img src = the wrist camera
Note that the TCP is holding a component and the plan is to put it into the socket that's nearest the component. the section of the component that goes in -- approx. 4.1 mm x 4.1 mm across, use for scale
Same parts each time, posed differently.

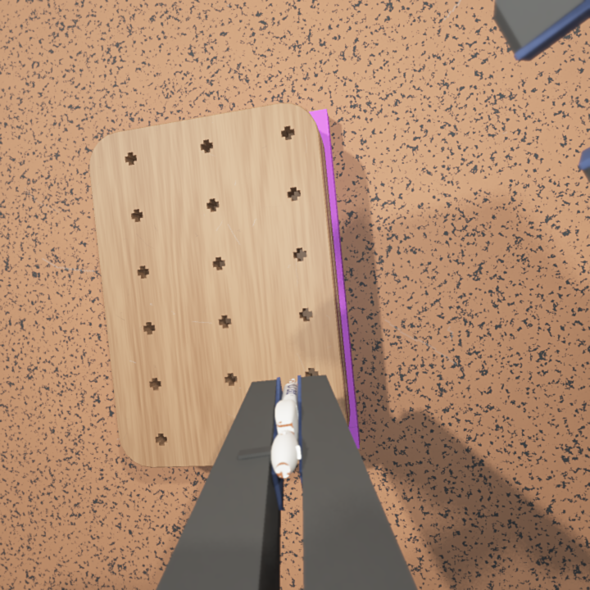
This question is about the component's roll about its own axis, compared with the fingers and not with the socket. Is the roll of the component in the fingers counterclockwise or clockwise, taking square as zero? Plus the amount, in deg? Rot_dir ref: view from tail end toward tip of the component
counterclockwise, 3°
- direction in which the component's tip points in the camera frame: [0.04, -0.11, 0.99]

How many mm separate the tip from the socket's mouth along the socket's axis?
Can't tell exactly when looking along the axis: roughly 4 to 20 mm. A look from the side would help.

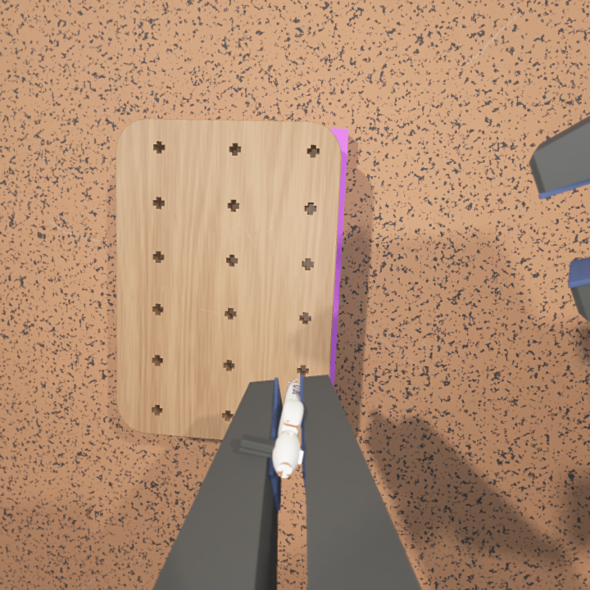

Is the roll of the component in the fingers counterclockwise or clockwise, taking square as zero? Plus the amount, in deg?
clockwise, 18°
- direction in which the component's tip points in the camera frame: [0.04, -0.11, 0.99]
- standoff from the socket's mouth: 28.1 mm

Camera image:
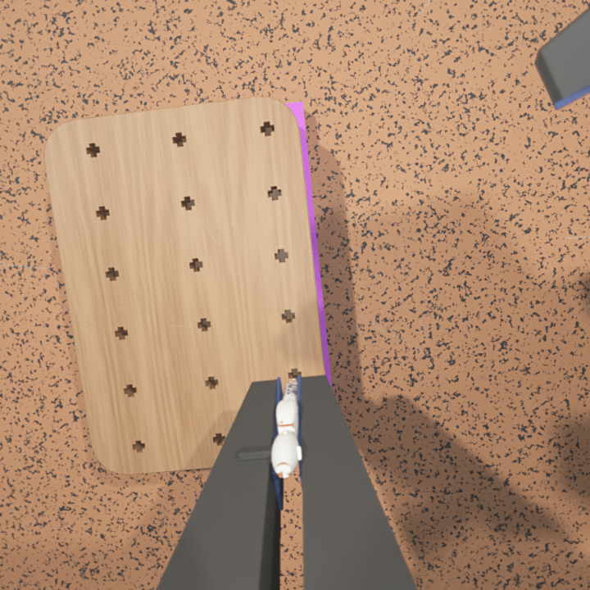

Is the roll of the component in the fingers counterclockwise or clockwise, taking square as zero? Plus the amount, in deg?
0°
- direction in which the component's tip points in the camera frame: [0.04, -0.11, 0.99]
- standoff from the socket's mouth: 9.9 mm

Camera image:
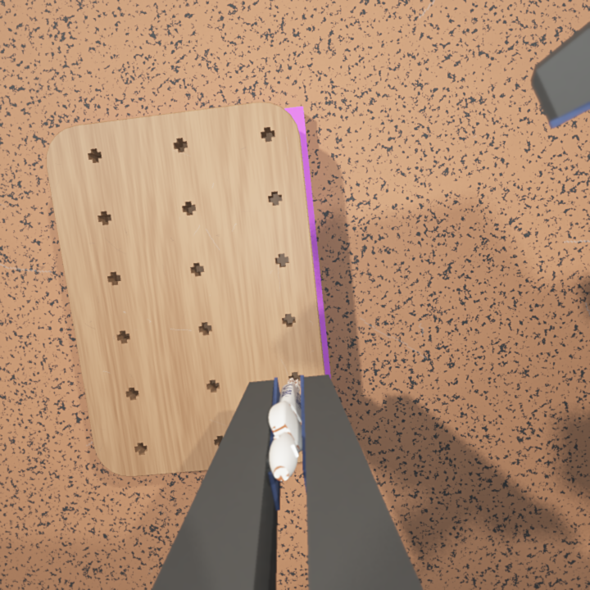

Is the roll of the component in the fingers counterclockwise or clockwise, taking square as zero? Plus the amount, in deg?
counterclockwise, 23°
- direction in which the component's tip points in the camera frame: [0.04, -0.13, 0.99]
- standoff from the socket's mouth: 11.1 mm

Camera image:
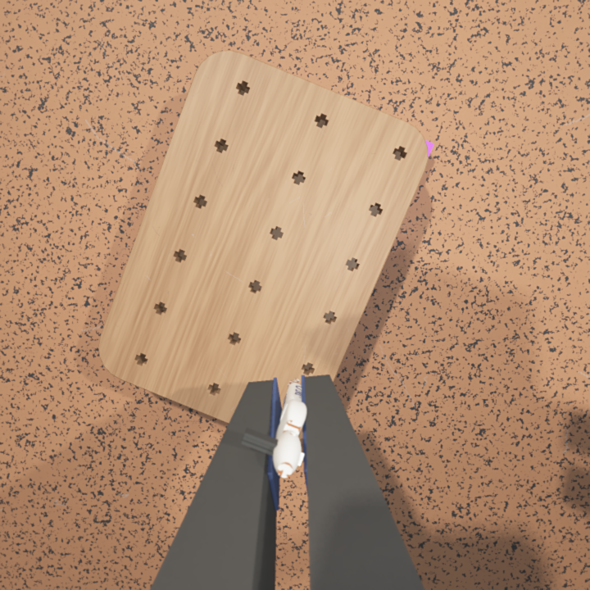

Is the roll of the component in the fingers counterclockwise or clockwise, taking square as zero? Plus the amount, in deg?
clockwise, 27°
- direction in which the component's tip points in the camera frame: [0.04, -0.11, 0.99]
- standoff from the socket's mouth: 19.2 mm

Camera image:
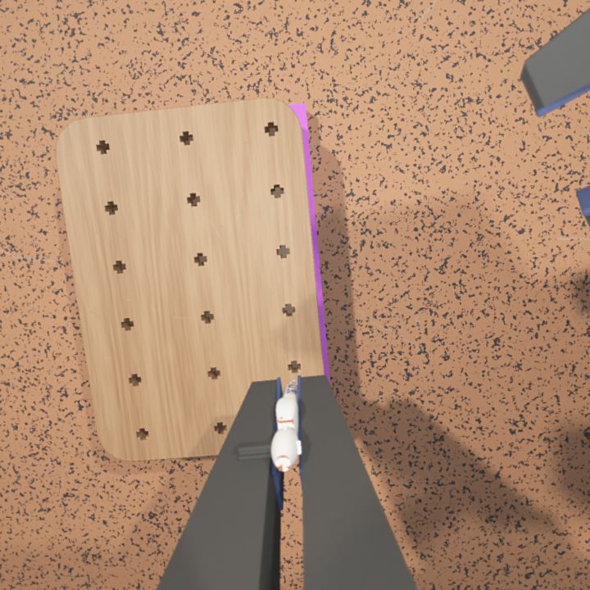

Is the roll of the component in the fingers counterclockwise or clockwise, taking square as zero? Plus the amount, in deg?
0°
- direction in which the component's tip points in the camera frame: [0.03, -0.08, 1.00]
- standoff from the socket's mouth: 15.7 mm

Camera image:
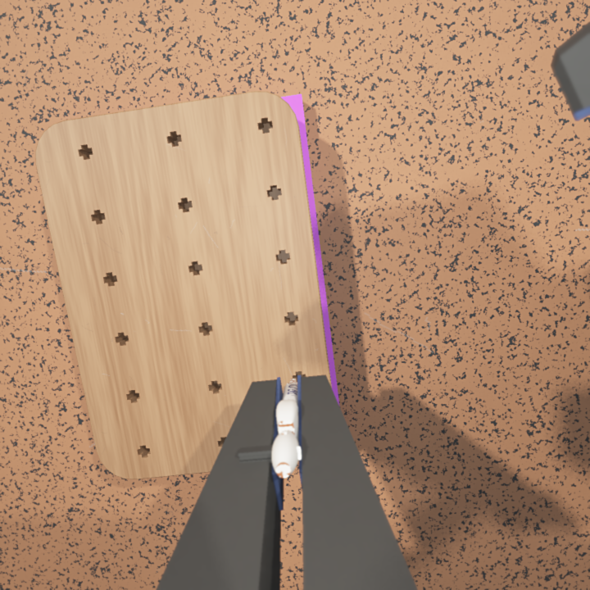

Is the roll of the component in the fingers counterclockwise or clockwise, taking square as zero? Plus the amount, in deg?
0°
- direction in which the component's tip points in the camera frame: [0.04, -0.11, 0.99]
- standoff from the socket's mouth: 7.4 mm

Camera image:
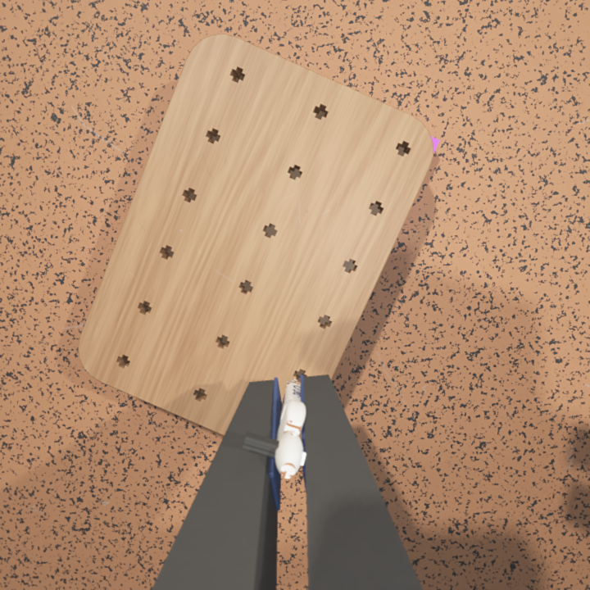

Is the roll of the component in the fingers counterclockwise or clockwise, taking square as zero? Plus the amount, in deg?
clockwise, 24°
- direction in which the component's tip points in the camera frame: [0.01, -0.12, 0.99]
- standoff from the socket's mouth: 9.7 mm
